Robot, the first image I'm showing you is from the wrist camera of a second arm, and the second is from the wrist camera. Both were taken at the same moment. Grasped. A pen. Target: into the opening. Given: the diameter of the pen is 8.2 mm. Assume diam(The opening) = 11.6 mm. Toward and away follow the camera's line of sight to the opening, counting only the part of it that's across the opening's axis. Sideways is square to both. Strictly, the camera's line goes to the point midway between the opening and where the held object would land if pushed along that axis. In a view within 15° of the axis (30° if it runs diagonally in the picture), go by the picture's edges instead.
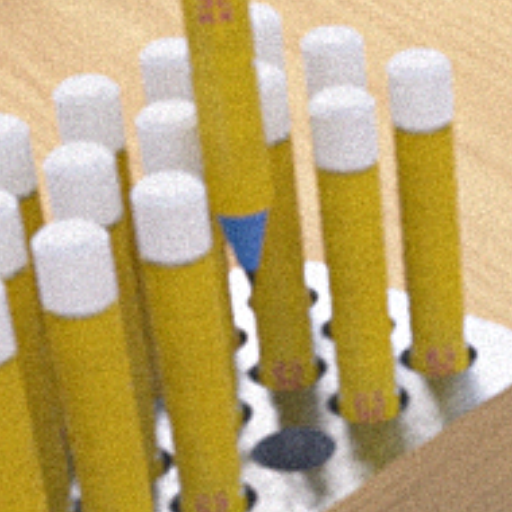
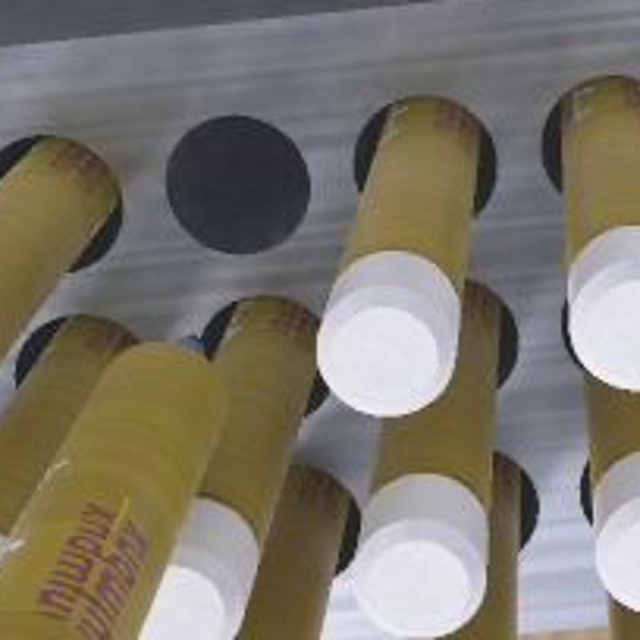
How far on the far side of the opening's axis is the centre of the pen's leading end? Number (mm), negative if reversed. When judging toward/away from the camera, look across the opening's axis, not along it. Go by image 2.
4.5
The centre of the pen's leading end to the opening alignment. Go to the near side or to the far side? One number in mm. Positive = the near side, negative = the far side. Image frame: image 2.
4.5
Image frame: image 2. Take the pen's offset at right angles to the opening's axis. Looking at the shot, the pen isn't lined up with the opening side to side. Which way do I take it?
Left
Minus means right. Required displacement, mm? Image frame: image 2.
2.3 mm
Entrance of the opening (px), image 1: (293, 449)
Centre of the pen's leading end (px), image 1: (250, 286)
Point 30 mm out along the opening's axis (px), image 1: (269, 244)
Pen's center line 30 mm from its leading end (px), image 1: (222, 61)
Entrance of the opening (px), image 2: (238, 185)
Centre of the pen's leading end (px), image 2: (193, 340)
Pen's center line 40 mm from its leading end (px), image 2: (63, 606)
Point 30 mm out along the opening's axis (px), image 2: (172, 306)
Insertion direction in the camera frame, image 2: [-0.03, -0.33, 0.94]
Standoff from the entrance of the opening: 22.4 mm
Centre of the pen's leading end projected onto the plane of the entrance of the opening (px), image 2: (239, 246)
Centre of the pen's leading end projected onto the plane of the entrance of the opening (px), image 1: (269, 436)
